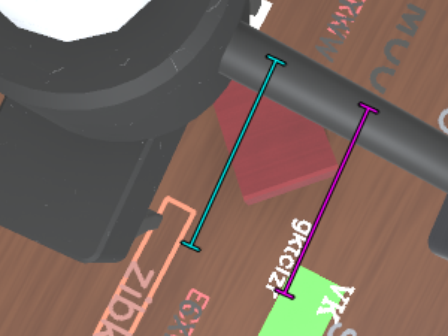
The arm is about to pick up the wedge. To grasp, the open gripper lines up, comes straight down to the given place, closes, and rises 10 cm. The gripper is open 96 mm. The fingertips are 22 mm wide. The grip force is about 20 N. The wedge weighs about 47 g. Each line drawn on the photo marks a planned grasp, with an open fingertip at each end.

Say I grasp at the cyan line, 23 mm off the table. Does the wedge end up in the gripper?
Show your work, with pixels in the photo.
Open fingertips: [190, 246] and [276, 60]
Way in: clear.
The fingers overlap it by 8 mm from their tips.
They meet a corner or a slope.
That's too steep for friction to hold.
Answer: No
